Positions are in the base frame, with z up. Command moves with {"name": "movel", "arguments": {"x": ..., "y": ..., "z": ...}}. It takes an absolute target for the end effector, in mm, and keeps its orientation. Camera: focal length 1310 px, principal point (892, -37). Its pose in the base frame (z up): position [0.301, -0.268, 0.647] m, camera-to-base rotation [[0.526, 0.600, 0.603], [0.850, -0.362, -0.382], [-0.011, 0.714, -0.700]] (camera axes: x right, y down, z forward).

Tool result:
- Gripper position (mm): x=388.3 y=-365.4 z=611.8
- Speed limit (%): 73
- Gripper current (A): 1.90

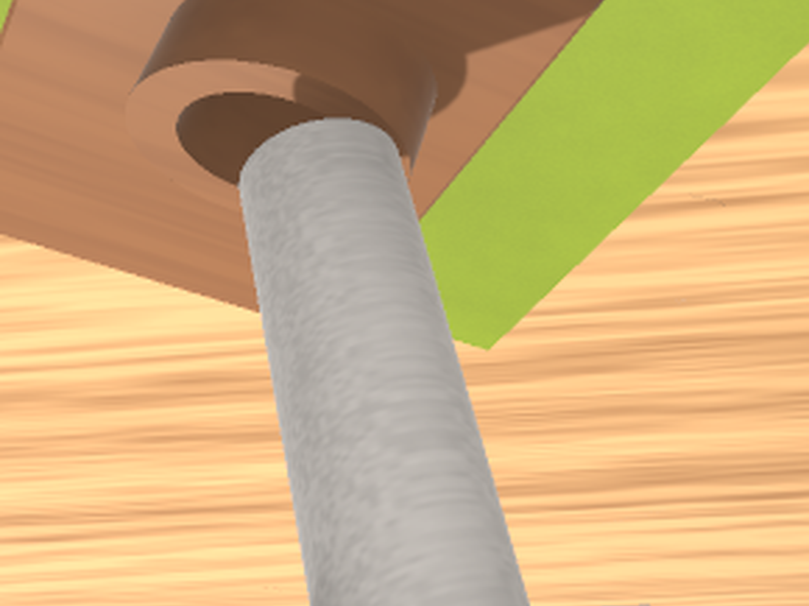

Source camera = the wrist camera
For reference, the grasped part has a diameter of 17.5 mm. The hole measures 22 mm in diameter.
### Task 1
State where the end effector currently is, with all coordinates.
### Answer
x=388.3 y=-365.4 z=611.8
